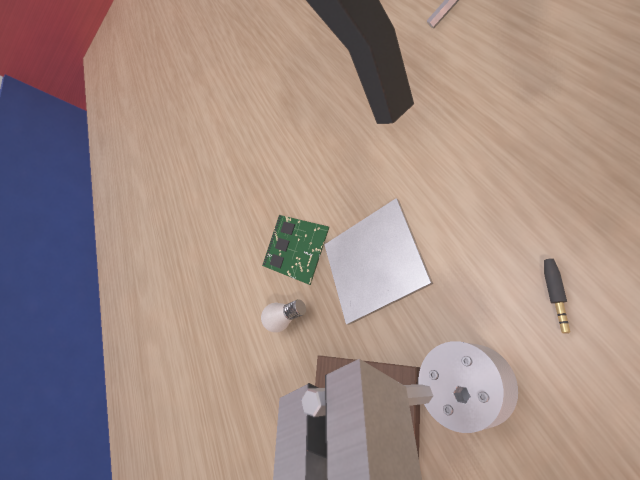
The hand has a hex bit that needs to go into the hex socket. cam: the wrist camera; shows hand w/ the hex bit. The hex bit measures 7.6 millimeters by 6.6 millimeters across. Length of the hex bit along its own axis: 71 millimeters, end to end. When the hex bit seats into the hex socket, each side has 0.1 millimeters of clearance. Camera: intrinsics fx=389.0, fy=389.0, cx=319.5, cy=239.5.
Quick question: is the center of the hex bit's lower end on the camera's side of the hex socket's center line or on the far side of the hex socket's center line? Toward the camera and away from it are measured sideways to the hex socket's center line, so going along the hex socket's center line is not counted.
far side
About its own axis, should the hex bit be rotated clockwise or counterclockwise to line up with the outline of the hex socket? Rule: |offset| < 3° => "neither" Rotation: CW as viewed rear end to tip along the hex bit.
neither
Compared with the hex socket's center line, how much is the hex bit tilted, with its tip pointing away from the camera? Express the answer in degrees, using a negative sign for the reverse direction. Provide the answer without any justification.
0
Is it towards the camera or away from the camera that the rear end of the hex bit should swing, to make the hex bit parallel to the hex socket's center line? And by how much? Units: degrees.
0°
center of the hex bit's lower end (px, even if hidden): (425, 393)
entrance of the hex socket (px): (461, 394)
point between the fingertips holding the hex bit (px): (341, 391)
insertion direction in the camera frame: [0.65, 0.25, 0.72]
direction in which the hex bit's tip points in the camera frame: [0.65, 0.25, 0.72]
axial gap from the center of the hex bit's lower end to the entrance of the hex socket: 29.9 mm
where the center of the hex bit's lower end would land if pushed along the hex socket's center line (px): (454, 391)
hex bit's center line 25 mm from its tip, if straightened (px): (394, 396)
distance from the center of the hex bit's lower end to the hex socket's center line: 3.5 mm
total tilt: 0°
